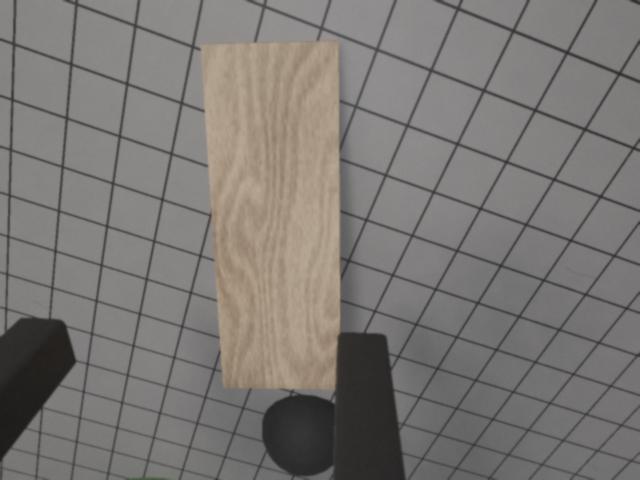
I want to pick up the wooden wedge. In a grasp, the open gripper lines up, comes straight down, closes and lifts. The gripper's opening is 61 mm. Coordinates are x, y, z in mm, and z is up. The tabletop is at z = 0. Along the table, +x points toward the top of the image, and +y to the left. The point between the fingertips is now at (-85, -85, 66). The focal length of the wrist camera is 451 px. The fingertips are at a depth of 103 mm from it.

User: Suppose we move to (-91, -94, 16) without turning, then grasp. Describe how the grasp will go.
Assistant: It's held firmly, and lifts cleanly.

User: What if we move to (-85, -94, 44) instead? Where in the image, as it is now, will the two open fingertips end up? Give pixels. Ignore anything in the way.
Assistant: (145, 290) and (368, 299)

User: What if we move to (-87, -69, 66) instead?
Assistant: (7, 343) and (266, 355)

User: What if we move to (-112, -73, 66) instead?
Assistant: (51, 422) and (285, 434)

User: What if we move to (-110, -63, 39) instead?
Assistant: (70, 343) and (264, 352)

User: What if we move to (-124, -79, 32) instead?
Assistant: (136, 364) and (316, 372)

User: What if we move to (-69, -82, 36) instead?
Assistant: (105, 223) and (326, 232)
